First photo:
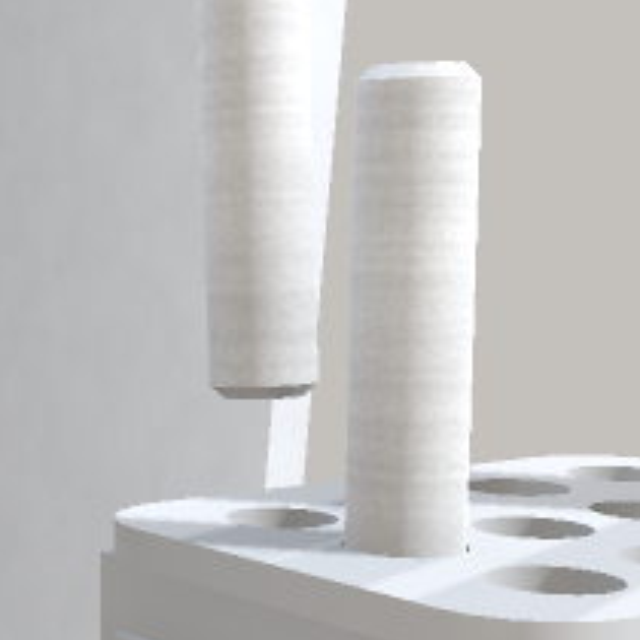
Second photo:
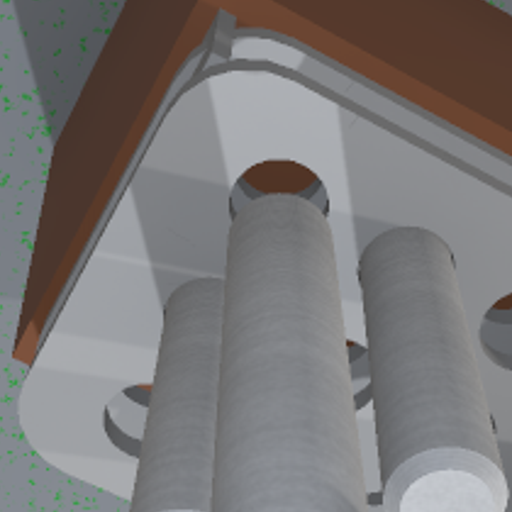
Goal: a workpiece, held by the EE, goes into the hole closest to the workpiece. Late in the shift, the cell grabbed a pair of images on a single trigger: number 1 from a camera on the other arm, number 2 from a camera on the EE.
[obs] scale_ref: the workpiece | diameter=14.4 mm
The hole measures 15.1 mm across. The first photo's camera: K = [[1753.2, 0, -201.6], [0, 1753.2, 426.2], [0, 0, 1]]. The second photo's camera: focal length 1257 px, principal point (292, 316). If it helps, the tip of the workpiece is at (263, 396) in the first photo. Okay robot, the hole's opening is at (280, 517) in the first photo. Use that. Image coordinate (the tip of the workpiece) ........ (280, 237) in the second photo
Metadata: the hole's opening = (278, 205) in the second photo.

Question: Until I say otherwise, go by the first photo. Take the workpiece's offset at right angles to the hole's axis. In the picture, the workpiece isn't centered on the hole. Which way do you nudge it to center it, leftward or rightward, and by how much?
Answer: Rightward, 2.4 mm
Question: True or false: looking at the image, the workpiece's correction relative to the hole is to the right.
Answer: True
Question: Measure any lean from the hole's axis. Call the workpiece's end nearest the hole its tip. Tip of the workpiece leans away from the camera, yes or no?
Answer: No
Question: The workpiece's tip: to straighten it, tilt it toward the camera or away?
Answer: Away, by 2°.
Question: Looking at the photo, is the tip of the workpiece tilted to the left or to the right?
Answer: To the right.
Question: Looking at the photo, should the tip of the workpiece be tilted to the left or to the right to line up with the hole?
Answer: To the left.
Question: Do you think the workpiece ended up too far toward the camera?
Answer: No
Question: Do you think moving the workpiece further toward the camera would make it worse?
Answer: No
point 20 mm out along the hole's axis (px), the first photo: (282, 371)
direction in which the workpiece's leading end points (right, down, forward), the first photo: [0.05, 0.99, 0.08]
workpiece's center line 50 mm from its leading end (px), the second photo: (286, 426)
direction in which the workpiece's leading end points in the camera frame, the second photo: [-0.02, -0.44, 0.90]
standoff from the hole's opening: 16.5 mm
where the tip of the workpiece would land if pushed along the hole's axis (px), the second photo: (281, 189)
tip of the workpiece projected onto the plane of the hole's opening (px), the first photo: (262, 515)
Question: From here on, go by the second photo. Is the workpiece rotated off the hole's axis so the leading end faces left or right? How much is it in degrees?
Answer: left, 1°
